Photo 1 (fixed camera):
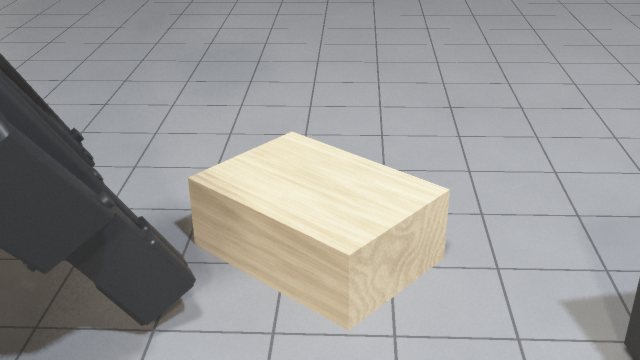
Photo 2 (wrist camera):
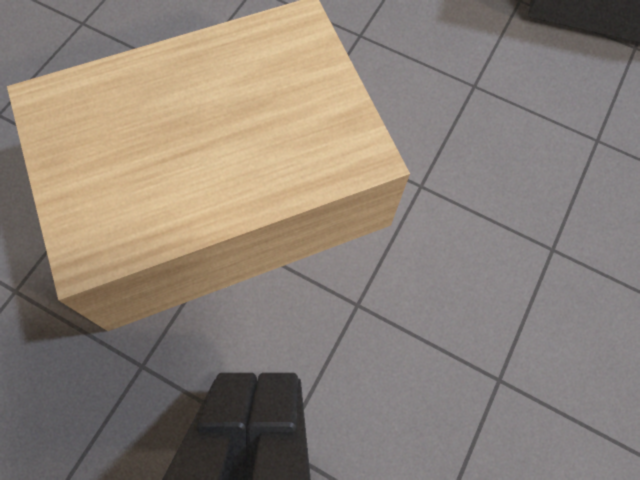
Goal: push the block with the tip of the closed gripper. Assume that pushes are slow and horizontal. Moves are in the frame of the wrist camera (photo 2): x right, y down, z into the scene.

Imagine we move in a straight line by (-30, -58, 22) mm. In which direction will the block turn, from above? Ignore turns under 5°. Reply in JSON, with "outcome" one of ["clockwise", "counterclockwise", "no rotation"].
{"outcome": "clockwise"}
